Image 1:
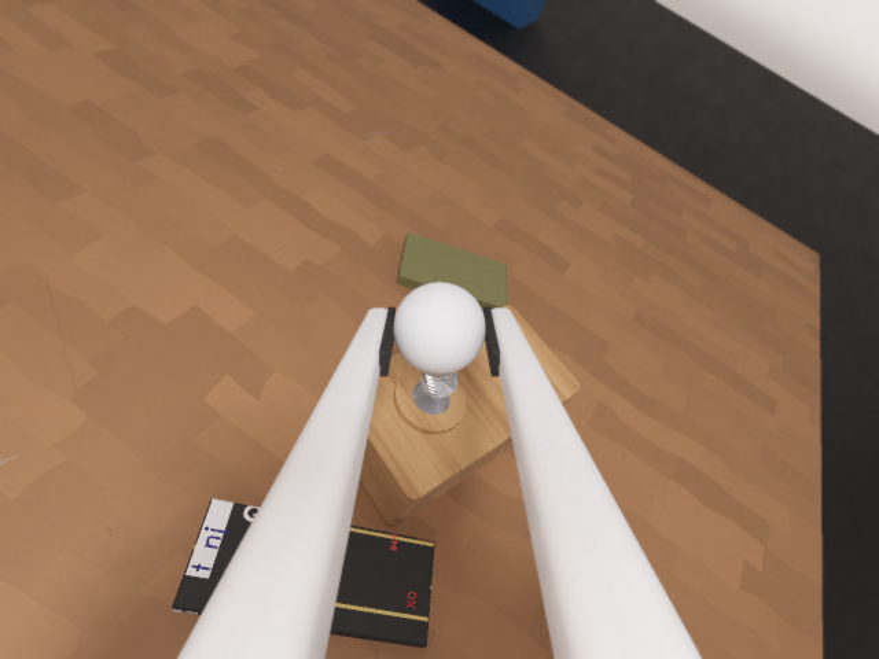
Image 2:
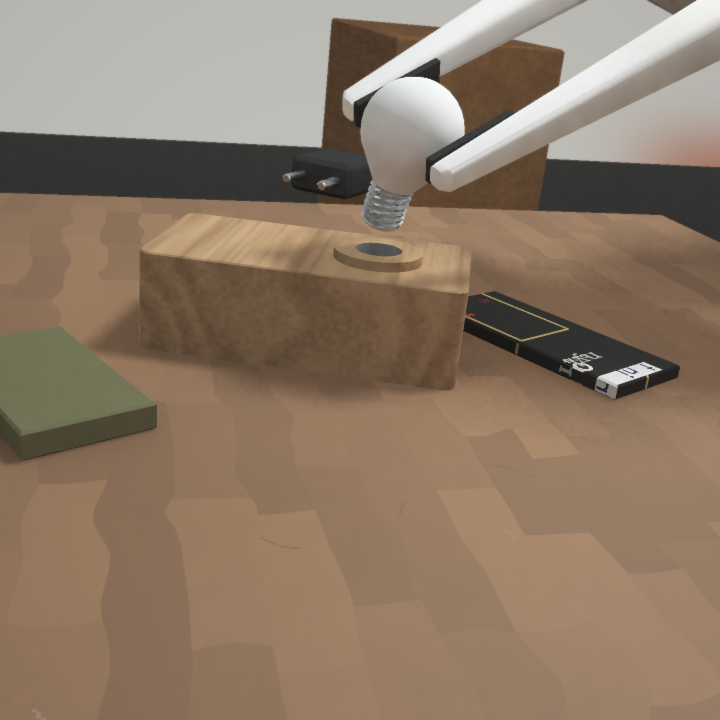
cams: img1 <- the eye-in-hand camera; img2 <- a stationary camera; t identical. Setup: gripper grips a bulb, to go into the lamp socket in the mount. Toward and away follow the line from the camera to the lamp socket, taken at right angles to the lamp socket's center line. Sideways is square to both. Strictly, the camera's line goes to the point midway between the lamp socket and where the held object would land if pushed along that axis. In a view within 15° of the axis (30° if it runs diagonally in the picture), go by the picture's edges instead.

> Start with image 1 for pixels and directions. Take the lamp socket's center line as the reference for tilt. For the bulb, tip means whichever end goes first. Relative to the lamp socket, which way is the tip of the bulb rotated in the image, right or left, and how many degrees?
Right, 18 degrees

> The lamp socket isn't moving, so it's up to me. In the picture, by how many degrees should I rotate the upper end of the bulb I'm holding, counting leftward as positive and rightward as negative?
-18°
